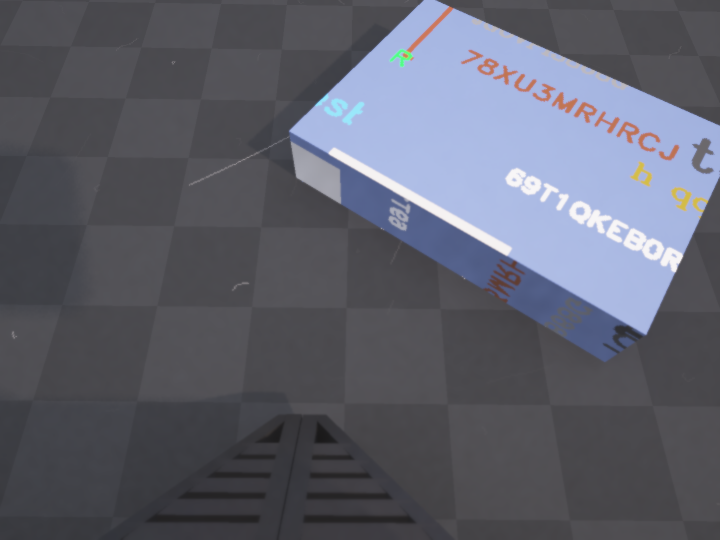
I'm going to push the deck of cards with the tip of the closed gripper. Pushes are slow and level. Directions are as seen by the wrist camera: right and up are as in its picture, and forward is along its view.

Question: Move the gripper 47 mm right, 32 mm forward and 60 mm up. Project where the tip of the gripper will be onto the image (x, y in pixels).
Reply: (497, 163)

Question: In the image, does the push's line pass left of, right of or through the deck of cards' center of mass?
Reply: Through it

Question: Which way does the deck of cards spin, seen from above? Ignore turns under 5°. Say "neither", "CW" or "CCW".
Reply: neither
